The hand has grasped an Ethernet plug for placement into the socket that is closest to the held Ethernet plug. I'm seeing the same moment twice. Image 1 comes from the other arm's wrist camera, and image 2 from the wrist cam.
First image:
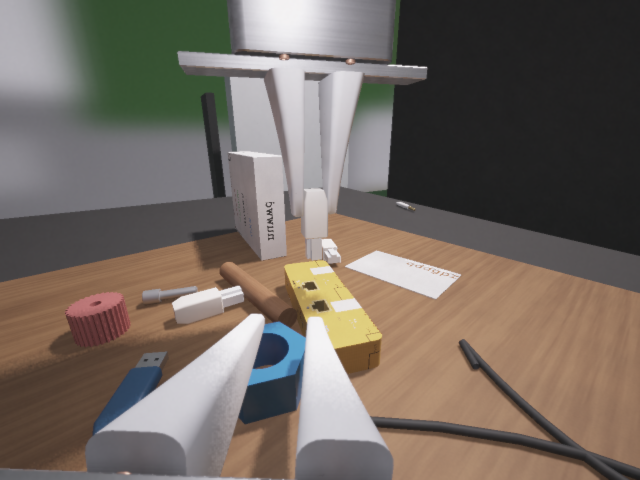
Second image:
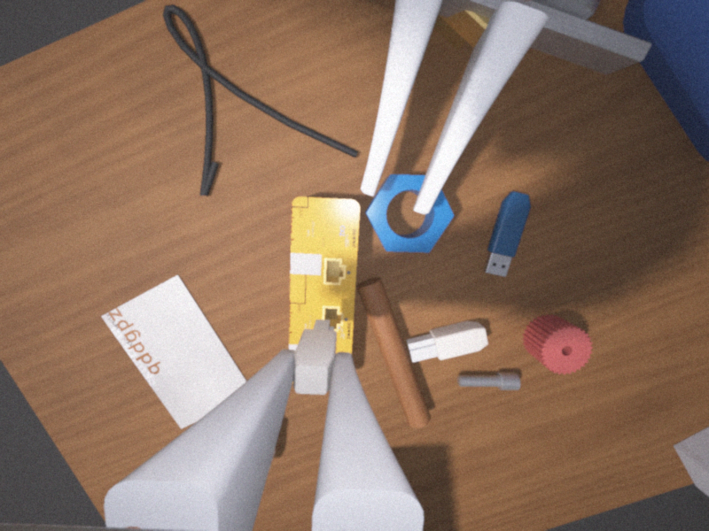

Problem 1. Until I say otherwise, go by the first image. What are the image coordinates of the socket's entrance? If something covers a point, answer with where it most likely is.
(310, 285)

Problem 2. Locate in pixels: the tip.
(314, 256)

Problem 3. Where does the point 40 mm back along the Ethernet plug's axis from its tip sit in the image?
(313, 196)

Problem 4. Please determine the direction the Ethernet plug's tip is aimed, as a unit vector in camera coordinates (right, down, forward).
[0.01, 0.94, 0.33]

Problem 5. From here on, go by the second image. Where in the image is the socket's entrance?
(330, 318)

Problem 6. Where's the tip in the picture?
(322, 331)

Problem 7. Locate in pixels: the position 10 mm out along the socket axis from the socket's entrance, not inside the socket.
(329, 325)

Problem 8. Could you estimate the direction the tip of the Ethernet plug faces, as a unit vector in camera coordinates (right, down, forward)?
[-0.01, -0.19, 0.98]

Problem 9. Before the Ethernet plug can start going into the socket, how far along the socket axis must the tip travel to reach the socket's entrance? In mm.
22.0 mm

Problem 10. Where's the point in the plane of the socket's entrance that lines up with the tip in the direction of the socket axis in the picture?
(326, 315)

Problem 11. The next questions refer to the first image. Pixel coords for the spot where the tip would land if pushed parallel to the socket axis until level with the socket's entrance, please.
(315, 286)

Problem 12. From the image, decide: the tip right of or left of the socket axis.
right

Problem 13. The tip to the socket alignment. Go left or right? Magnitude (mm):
left, 2.9 mm

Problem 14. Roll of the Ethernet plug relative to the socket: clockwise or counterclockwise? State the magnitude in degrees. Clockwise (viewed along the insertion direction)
0 degrees

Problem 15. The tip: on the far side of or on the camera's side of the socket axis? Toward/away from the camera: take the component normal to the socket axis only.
camera's side

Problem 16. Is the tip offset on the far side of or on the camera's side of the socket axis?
camera's side

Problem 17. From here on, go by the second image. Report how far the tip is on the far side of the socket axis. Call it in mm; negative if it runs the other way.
-1.4

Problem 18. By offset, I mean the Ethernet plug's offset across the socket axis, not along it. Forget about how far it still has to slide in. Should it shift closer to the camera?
No
